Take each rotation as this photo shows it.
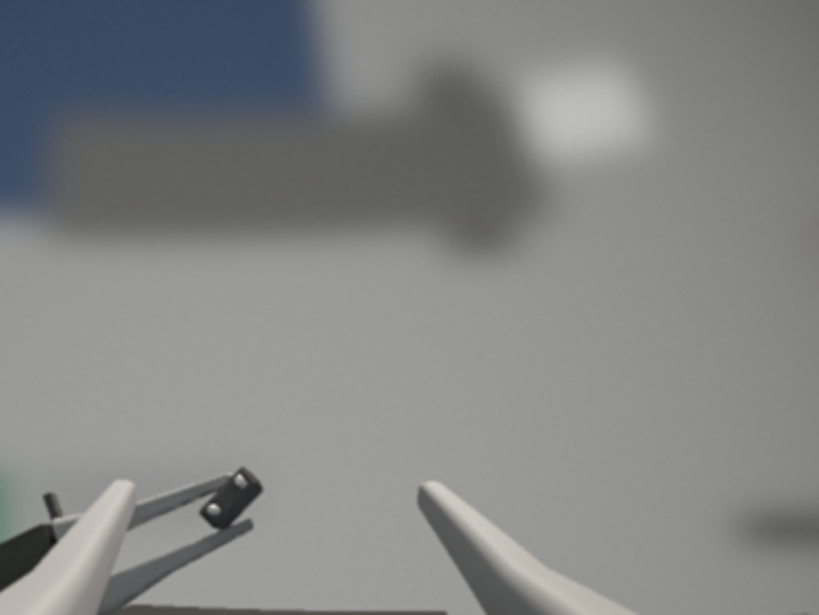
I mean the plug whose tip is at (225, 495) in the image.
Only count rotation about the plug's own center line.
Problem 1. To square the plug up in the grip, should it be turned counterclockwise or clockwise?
clockwise
